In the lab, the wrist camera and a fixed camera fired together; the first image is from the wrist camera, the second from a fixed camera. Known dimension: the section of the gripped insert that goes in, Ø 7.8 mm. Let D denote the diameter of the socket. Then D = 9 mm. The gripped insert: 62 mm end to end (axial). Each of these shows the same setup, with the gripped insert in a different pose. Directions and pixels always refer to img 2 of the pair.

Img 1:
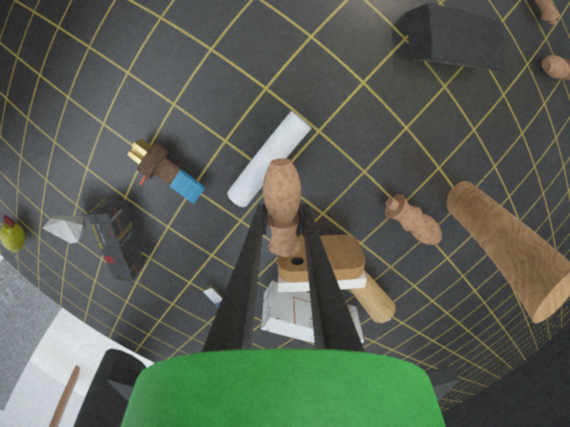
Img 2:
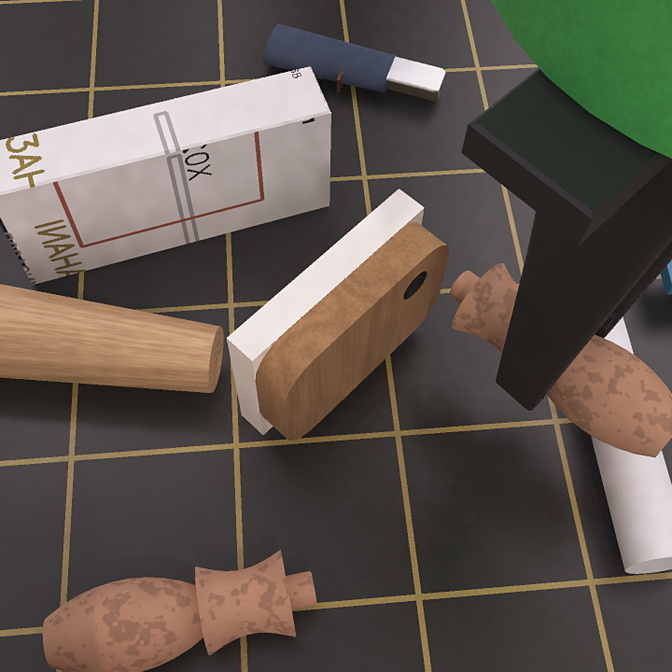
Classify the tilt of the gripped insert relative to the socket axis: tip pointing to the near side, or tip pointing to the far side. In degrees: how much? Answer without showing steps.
1.7° to the far side
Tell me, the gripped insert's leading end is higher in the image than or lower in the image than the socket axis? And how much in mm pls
7.4 mm higher
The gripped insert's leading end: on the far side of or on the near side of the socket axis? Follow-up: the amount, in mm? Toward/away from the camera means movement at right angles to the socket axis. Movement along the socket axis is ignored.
3.0 mm to the far side
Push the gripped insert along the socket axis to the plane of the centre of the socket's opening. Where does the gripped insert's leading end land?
(436, 264)
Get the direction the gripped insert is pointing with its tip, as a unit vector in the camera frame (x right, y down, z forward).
[-0.73, -0.59, 0.35]

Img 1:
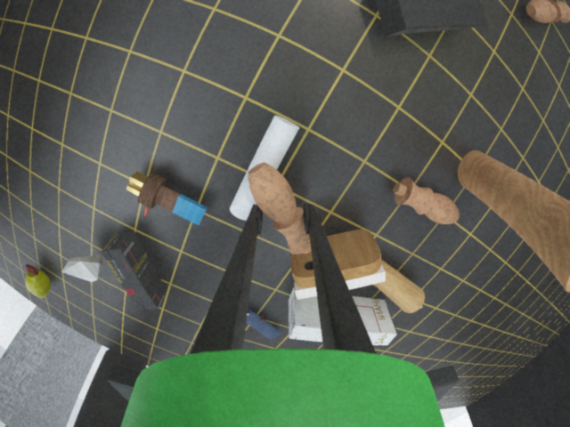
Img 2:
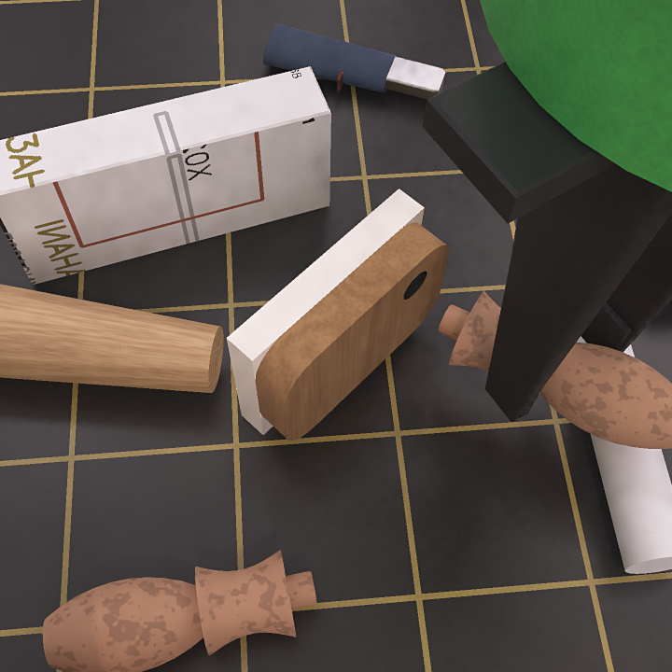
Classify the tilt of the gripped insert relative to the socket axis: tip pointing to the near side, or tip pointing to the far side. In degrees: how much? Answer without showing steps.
6.7° to the near side
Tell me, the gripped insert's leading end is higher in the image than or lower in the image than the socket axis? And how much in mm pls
1.8 mm lower
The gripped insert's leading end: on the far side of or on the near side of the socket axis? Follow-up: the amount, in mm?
3.5 mm to the far side
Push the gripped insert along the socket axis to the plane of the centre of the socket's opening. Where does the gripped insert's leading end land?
(413, 293)
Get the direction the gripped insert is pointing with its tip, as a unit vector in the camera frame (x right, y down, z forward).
[-0.88, -0.42, 0.22]

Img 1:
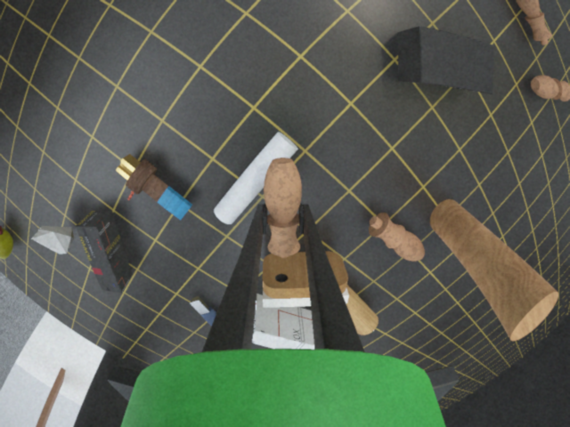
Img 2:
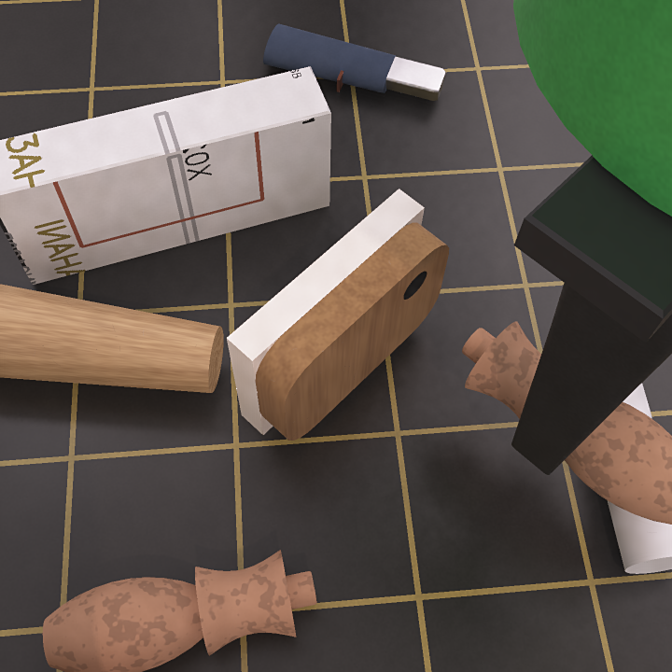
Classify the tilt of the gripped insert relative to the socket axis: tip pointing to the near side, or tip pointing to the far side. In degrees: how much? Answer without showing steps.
0.1° to the near side
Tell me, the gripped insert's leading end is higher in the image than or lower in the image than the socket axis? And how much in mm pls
1.9 mm lower
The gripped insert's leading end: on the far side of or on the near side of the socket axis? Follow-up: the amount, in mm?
0.0 mm
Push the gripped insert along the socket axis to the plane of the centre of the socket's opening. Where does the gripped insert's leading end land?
(410, 291)
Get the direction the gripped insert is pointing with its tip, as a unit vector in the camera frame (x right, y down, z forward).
[-0.74, -0.60, 0.32]
